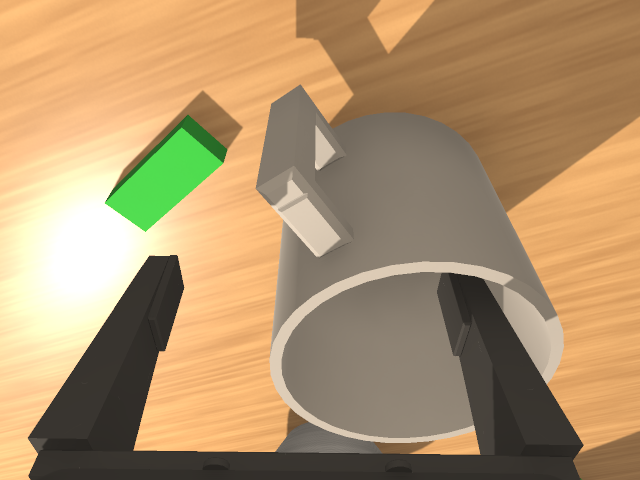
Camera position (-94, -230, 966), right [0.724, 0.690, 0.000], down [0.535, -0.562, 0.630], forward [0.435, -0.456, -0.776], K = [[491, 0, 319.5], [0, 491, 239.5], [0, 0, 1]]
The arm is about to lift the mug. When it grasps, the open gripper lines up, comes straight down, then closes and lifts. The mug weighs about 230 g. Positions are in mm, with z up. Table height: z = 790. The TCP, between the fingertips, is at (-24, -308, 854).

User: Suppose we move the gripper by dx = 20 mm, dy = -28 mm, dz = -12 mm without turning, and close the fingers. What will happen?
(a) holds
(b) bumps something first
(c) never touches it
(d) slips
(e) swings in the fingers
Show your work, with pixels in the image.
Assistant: Open fingertips: (191, 315) and (407, 319)
Their height above the table: 51 mm
Way in: clear.
The fingers overlap it by 35 mm from their tips.
Width at the pads: 9 mm
Once gripped, the pads press on it head-on.
Weight: about 230 g
Center of mass: (386, 249), 41 mm horizontally from the middle of where it's gripped
The pads can hold that.
Answer: a

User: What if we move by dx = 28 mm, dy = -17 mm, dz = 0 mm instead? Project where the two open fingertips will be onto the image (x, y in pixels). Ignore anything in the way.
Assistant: (220, 337) and (449, 341)

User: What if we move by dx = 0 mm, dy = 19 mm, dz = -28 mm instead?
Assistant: (231, 185) and (469, 190)
